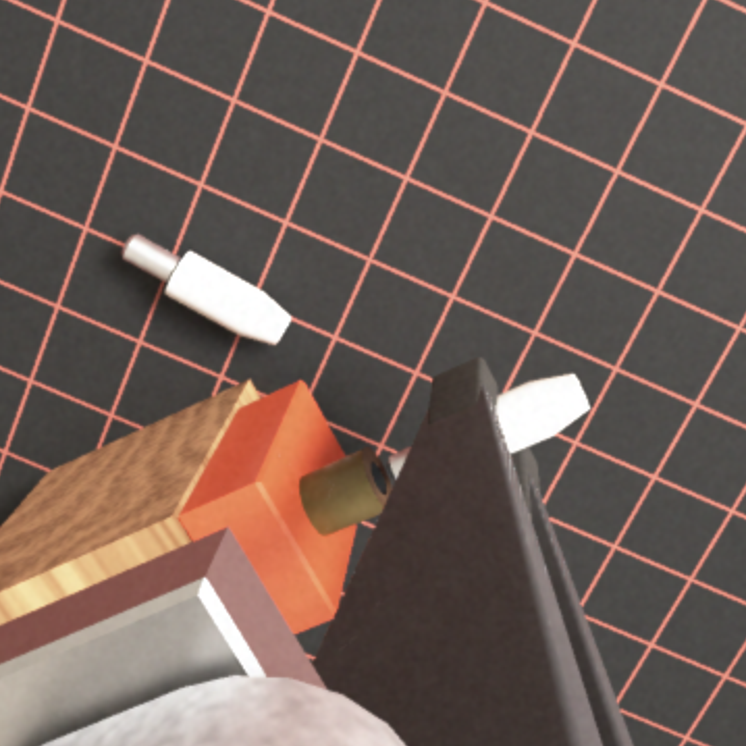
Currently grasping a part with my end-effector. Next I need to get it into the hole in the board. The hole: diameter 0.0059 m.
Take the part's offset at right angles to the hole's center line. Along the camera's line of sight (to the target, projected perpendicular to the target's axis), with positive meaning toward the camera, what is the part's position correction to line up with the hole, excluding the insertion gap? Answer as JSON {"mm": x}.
{"mm": 2.5}
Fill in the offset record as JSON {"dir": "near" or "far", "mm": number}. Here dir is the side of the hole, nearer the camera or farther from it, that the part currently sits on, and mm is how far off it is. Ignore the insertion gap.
{"dir": "far", "mm": 2.5}
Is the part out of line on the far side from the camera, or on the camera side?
On the far side from the camera, 2.5 mm.
